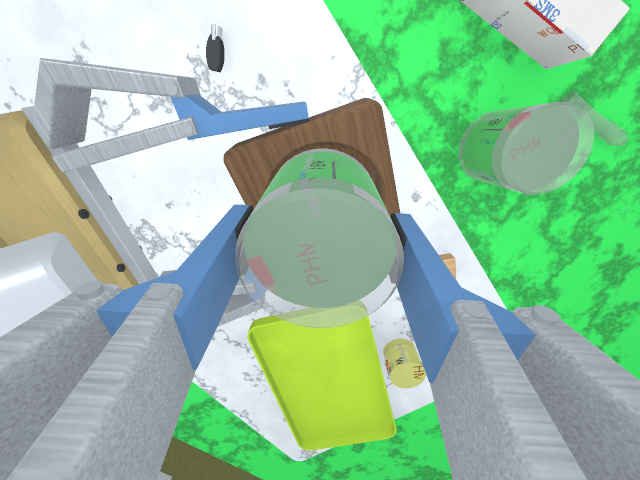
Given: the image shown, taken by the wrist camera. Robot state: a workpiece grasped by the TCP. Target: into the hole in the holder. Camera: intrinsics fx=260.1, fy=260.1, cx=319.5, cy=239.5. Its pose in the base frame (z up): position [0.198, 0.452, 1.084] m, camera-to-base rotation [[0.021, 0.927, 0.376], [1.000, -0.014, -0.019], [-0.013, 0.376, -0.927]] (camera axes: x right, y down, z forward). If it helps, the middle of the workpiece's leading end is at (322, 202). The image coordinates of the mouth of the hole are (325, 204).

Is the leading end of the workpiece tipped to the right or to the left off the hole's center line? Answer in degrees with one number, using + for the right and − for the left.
+2
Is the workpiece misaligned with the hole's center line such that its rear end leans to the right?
No
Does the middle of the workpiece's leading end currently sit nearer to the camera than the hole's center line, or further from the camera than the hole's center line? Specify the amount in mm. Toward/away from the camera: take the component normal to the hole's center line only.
Nearer, 3 mm
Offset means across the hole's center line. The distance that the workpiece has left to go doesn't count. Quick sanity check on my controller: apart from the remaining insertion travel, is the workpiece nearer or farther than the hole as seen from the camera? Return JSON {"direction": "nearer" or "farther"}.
{"direction": "nearer"}
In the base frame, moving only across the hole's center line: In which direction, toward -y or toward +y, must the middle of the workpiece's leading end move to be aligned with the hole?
+y
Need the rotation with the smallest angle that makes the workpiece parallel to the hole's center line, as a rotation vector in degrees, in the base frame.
[-3, 2, 0]
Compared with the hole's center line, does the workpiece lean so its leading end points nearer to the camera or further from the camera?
Further
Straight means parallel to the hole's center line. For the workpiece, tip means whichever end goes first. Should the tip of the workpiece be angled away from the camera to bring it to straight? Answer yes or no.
no
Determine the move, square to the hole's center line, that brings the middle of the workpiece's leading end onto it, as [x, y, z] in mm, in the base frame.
[2.6, 1.5, -0.5]
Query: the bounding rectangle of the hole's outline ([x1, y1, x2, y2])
[268, 146, 381, 250]
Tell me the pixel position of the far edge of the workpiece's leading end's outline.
(325, 243)
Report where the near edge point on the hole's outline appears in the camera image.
(321, 146)
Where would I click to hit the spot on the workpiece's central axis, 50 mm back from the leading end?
(319, 255)
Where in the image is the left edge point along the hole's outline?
(269, 208)
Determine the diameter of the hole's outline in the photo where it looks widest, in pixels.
113 px
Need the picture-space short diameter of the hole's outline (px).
104 px
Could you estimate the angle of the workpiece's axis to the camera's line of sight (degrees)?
22°
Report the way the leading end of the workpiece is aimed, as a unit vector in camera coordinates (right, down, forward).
[0.03, -0.50, 0.87]
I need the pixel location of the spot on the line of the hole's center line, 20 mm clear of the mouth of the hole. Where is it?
(326, 222)
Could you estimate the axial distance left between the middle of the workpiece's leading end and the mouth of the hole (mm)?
3 mm
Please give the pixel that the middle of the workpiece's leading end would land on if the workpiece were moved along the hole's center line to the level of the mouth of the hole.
(322, 200)
